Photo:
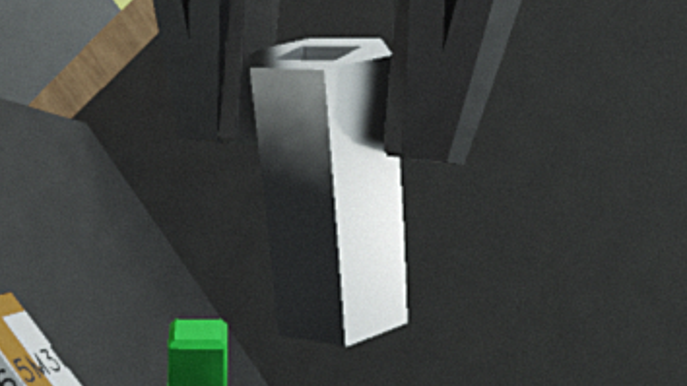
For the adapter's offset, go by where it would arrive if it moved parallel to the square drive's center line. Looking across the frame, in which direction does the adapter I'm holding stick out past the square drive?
To the right.
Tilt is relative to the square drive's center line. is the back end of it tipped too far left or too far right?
left
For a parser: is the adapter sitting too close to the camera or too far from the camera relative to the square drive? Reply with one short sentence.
It is too close to the camera.
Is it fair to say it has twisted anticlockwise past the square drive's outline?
No
